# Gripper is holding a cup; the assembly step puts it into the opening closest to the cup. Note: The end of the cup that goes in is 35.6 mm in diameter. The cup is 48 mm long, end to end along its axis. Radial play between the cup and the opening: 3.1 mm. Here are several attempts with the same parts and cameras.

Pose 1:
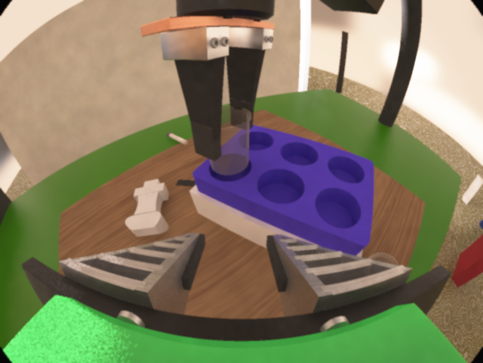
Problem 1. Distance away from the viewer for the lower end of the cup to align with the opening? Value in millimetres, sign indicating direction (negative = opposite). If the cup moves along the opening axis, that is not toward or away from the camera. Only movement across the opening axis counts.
0.0
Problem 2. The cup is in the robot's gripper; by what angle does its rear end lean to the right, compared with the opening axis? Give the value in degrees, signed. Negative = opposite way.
0
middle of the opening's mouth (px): (230, 166)

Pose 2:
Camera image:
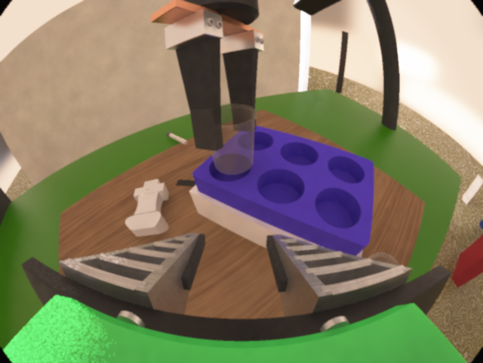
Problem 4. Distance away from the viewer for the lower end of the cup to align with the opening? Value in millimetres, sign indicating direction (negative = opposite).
3.6
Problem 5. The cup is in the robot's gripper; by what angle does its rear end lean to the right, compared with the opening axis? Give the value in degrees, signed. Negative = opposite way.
0
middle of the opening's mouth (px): (230, 166)

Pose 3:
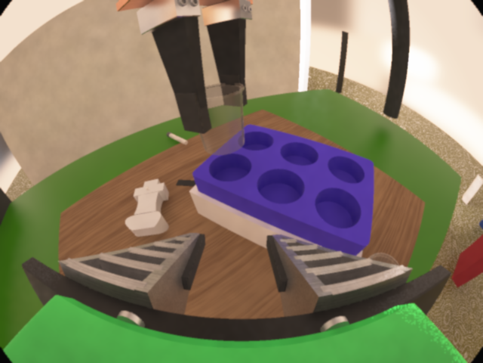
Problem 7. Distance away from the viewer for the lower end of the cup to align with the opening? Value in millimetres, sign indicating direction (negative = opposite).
1.1
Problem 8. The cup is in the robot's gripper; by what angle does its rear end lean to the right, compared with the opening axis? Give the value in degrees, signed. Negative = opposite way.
-2
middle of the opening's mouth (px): (230, 166)

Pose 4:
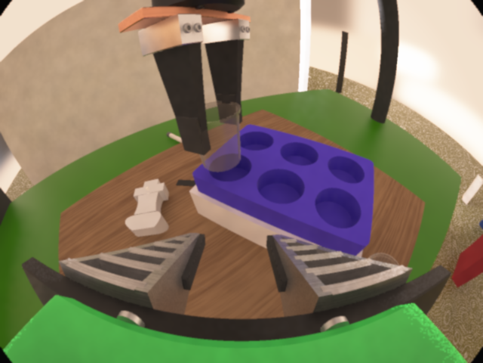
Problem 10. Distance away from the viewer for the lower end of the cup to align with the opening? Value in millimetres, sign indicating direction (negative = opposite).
1.5
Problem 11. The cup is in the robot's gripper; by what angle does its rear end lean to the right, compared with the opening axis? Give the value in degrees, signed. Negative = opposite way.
-2
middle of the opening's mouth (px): (230, 166)

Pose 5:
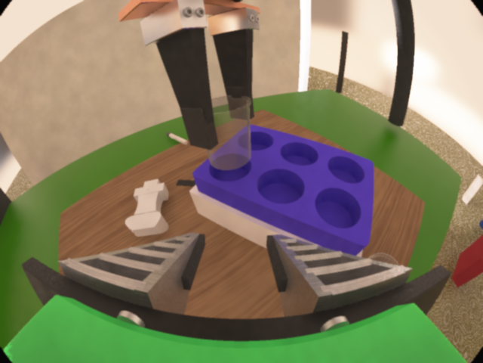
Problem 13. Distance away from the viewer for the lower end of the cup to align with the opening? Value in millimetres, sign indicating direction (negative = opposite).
10.7
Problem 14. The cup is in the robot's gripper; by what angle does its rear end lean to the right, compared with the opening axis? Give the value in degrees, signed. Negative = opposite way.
-2
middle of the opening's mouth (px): (230, 166)

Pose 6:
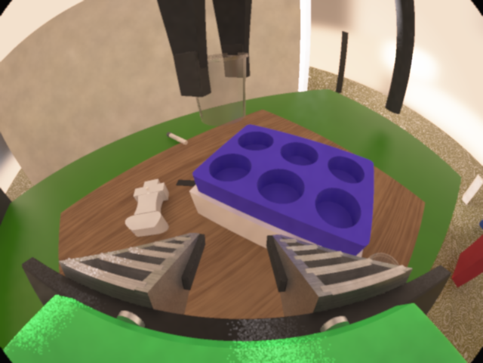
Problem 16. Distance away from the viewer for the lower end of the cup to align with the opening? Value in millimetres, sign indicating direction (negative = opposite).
0.0
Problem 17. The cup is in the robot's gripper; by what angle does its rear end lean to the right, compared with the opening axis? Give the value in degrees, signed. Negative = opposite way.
0
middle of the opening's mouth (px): (230, 166)

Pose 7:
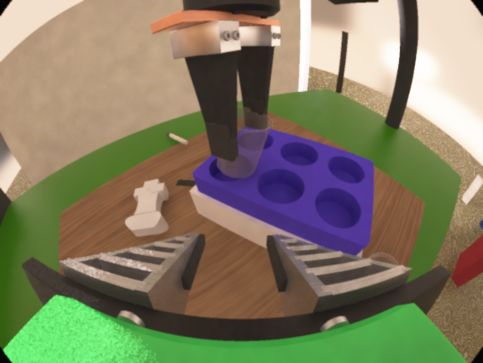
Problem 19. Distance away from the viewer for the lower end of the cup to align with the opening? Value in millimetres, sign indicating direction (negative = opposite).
6.3
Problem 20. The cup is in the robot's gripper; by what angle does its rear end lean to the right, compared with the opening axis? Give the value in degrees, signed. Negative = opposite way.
13
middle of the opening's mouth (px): (230, 166)

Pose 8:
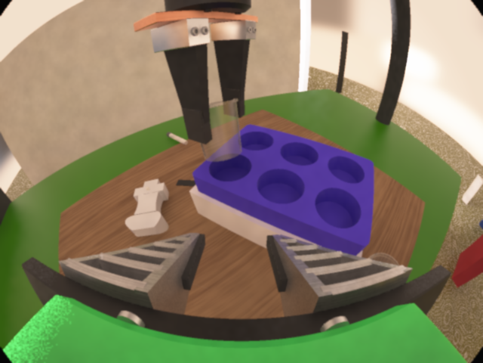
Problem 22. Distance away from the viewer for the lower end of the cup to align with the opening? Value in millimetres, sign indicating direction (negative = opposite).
-4.1
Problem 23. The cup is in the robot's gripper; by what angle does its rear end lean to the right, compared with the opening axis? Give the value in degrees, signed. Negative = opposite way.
-3
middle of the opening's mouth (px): (230, 166)
